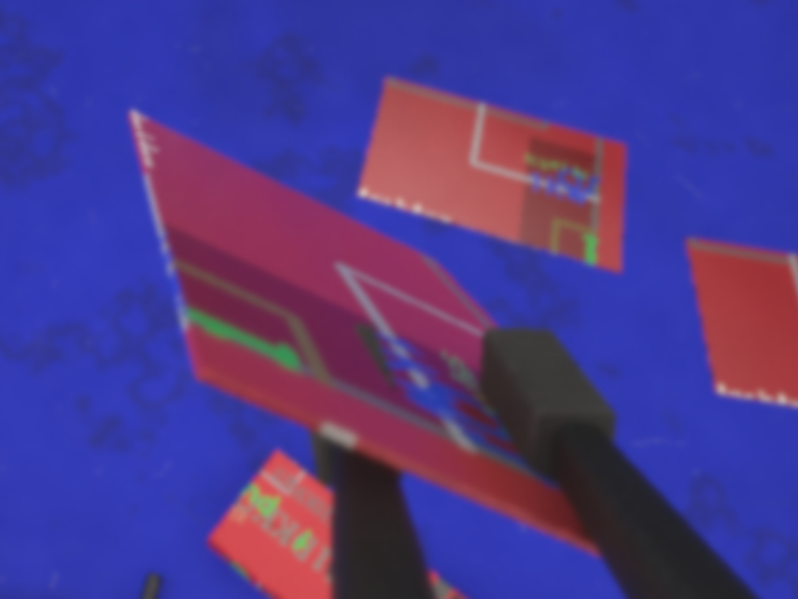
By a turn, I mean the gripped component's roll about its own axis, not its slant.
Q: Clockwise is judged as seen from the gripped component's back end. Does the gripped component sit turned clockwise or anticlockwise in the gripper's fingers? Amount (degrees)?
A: 27° clockwise

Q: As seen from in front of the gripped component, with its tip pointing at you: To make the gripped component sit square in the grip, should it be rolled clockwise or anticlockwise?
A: clockwise

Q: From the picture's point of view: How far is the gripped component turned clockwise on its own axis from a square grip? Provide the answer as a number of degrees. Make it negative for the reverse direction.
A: 27

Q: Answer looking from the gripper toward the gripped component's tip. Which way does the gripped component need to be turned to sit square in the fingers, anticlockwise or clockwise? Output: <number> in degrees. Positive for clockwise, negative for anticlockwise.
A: -27

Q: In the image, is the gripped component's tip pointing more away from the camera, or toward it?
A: away
